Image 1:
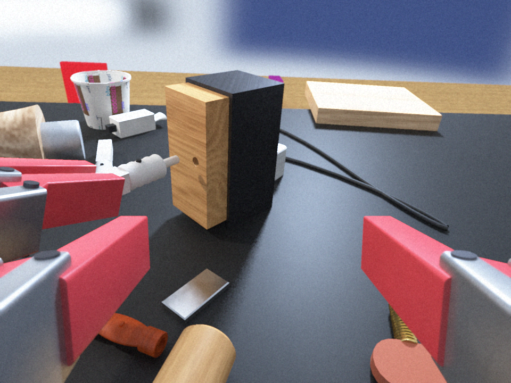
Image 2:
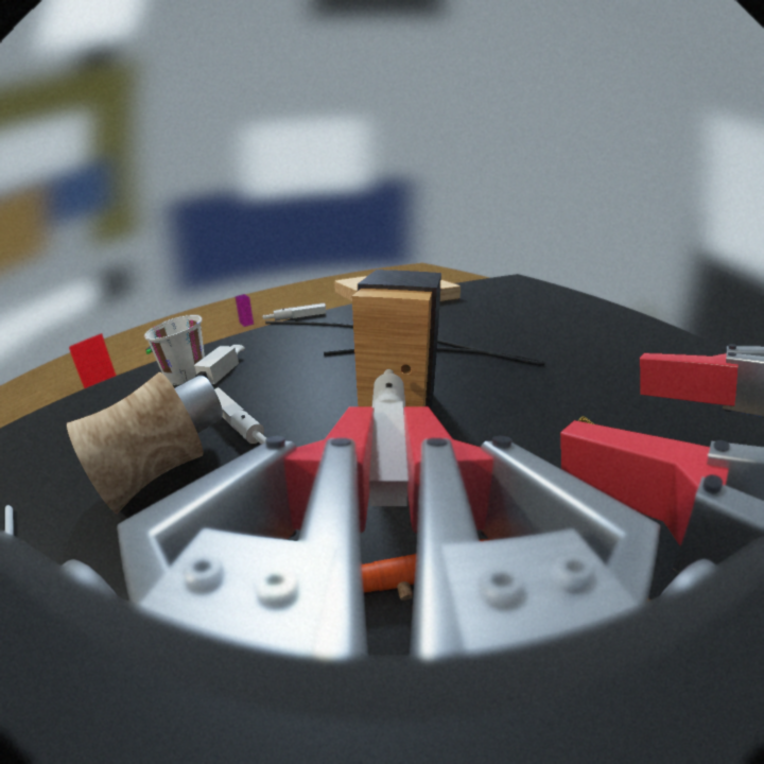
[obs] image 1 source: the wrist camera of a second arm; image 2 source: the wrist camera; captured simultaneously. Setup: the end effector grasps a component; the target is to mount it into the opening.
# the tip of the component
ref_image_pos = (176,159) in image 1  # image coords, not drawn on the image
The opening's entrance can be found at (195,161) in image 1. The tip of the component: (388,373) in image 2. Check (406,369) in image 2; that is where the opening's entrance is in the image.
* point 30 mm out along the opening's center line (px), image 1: (150,176)
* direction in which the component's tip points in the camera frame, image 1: [0.53, -0.33, 0.78]
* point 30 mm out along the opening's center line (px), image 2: (395,400)
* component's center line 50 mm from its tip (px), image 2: (388,429)
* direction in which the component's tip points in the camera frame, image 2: [0.00, -0.44, 0.90]
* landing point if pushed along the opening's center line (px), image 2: (392,366)
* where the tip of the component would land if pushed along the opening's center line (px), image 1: (187,155)
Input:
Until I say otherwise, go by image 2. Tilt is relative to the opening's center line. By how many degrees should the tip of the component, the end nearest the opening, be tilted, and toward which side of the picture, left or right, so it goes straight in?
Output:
10° to the right
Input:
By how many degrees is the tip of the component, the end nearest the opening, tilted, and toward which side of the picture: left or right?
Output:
10° to the left
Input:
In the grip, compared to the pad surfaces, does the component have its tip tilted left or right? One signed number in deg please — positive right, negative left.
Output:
0
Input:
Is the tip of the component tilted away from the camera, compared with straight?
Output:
Yes
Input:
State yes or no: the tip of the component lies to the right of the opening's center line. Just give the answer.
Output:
no
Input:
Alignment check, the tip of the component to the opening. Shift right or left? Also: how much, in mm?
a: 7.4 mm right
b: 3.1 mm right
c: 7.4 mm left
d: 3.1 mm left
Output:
a
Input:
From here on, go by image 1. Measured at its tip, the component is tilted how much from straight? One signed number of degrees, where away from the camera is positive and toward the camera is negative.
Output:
+13°
